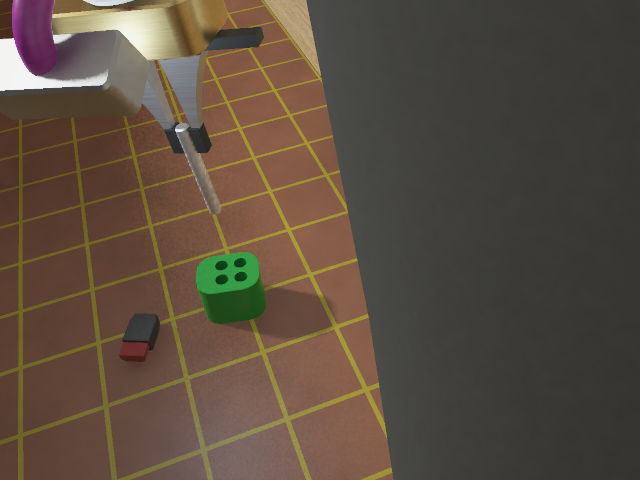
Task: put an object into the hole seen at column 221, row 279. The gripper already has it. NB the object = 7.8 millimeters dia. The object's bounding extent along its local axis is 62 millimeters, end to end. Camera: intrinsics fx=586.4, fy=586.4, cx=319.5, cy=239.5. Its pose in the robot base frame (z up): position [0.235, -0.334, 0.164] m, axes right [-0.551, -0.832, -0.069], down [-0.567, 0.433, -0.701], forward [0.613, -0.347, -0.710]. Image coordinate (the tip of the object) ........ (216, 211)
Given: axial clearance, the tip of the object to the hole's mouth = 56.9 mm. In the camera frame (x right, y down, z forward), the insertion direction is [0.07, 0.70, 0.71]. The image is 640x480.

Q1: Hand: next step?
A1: Swing the object's tail end 6° right and 3° closer to the camera, pivoting on its leading end. Move the object 7.9 mm left and 2.8 mm closer to the camera. Then guide it straight in.
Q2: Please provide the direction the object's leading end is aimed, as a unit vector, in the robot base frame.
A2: [-0.07, -0.08, -0.99]
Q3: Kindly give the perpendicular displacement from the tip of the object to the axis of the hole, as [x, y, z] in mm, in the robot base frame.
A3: [-0.6, 8.4, 0.0]
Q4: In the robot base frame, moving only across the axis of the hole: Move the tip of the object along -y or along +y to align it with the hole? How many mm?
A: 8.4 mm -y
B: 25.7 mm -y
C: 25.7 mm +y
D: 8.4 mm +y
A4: D
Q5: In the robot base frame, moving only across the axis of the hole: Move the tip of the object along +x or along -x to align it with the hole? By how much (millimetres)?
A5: 0.6 mm -x
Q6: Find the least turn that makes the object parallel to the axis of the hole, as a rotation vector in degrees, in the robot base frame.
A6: [5, -4, 0]
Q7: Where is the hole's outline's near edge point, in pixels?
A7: (223, 284)
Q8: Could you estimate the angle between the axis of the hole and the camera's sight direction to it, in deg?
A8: 43
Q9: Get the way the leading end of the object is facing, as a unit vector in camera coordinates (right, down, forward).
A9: [0.18, 0.70, 0.69]
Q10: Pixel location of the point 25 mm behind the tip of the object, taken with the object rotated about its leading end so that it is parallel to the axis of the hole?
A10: (207, 179)
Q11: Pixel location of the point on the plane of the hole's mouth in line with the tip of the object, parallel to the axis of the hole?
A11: (232, 273)
